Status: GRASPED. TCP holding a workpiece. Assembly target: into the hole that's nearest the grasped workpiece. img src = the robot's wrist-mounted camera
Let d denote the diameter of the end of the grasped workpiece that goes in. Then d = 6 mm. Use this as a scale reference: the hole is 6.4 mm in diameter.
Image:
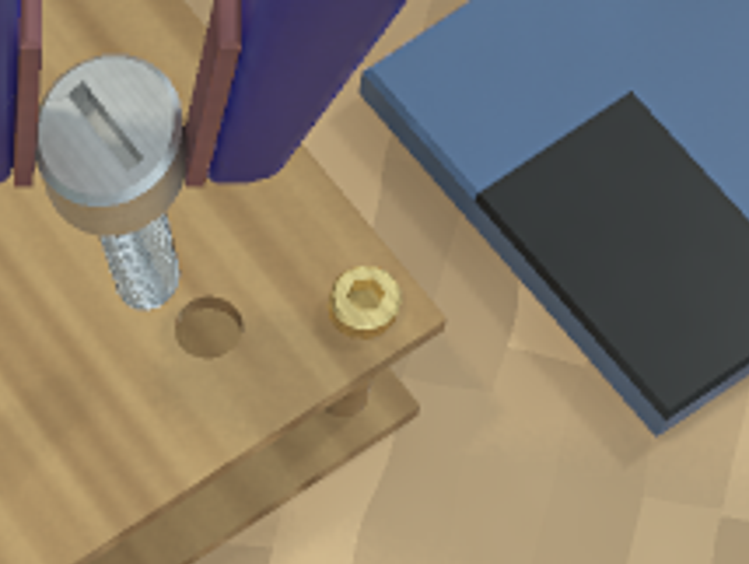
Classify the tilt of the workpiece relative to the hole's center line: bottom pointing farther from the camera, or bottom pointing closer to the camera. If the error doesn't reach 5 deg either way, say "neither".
Farther
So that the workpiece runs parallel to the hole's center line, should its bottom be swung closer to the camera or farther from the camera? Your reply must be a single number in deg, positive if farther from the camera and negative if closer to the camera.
-11
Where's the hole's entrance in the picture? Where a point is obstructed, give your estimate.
(208, 327)
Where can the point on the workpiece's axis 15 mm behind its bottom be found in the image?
(125, 200)
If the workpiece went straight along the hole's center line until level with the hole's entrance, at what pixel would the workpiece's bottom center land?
(146, 331)
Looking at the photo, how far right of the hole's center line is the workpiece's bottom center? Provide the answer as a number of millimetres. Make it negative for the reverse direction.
-5.8
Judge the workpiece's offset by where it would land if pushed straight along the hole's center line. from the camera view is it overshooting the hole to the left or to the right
to the left
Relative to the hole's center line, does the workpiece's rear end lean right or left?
Left
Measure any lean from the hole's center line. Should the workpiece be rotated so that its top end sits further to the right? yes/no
yes
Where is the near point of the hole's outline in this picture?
(207, 358)
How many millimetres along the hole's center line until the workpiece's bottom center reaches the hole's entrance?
8.0 mm
